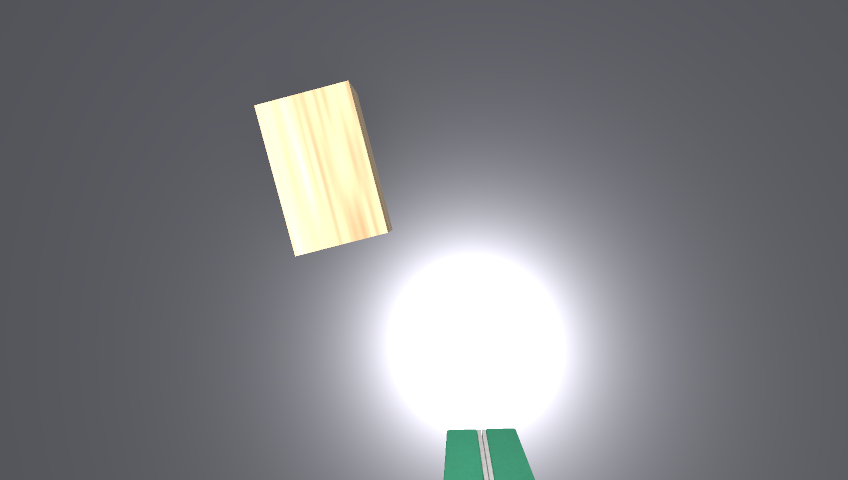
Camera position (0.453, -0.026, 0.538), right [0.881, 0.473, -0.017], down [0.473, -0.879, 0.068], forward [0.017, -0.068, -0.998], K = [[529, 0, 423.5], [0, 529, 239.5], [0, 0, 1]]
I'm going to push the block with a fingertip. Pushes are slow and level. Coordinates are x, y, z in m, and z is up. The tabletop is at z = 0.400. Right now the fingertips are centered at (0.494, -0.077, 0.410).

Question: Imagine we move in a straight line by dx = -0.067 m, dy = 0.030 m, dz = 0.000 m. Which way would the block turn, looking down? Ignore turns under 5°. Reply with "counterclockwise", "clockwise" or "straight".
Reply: clockwise

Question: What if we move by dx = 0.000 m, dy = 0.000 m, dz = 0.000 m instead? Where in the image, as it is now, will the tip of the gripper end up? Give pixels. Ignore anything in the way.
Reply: (482, 463)
